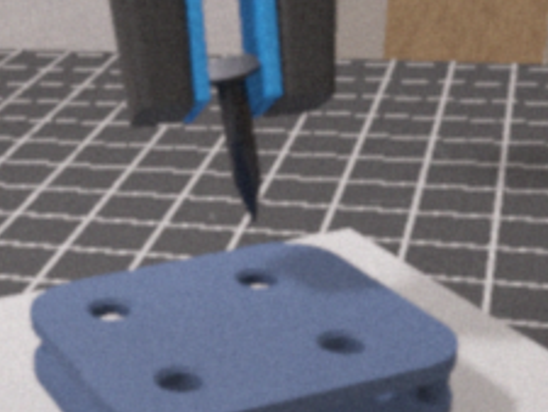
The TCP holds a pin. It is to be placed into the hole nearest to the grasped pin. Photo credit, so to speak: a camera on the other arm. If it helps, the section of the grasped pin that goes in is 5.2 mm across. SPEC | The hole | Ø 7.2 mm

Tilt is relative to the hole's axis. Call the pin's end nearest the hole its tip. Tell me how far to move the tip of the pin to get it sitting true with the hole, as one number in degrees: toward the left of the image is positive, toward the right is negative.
10°
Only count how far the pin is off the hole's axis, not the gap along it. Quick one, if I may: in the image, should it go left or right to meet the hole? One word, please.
right
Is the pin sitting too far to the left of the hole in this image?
Yes
